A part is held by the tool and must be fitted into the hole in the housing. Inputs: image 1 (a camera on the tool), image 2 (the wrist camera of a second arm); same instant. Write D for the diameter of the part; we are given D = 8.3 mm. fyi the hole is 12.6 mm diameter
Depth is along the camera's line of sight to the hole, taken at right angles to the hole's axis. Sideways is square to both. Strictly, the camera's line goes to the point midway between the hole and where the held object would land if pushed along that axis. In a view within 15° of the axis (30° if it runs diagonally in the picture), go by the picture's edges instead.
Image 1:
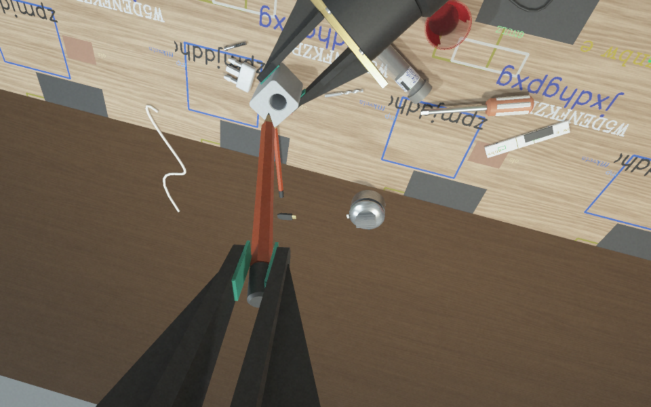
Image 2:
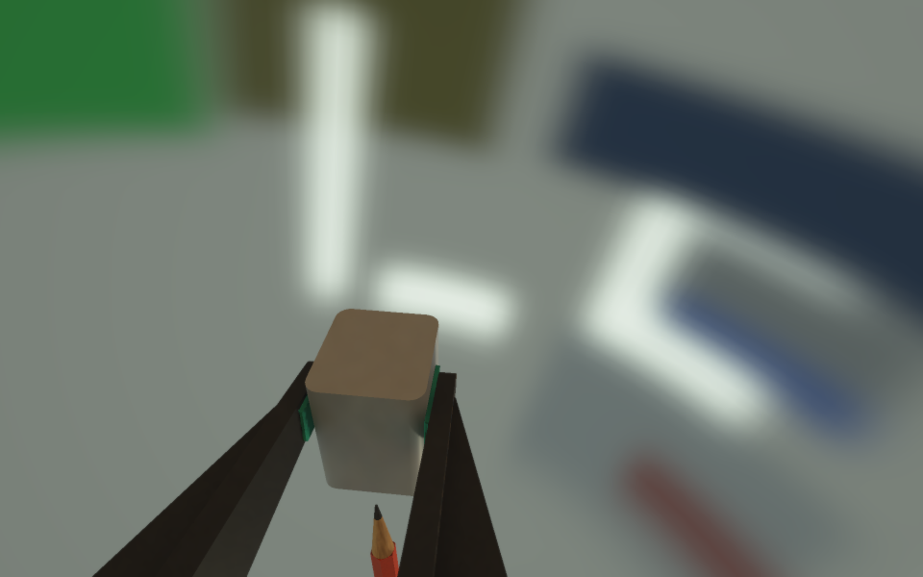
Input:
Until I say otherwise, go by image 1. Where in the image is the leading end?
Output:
(268, 113)

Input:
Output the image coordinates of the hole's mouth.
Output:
(278, 102)

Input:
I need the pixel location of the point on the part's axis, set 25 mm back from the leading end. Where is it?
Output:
(267, 130)

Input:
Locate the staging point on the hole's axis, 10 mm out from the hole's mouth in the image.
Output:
(275, 108)

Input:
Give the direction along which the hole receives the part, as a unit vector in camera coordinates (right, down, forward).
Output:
[0.05, -0.66, 0.75]

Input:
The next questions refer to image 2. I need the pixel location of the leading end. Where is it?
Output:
(376, 505)

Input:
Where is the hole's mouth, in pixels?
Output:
(385, 456)

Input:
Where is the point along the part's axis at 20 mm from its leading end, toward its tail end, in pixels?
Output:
(382, 548)

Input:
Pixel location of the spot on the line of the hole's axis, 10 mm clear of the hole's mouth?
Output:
(387, 478)

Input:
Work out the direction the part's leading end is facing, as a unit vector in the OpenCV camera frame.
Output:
[-0.03, -0.89, -0.45]

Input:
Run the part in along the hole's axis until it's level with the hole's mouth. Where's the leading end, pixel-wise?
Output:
(370, 456)

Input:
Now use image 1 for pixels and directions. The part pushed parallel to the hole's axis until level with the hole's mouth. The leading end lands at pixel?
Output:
(274, 97)

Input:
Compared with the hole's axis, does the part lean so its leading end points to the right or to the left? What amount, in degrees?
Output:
left, 7°

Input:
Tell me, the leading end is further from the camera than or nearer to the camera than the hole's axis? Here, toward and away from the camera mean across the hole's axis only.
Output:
nearer

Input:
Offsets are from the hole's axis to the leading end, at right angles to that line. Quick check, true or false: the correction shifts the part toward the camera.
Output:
False

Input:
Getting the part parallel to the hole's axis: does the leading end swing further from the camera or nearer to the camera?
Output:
nearer
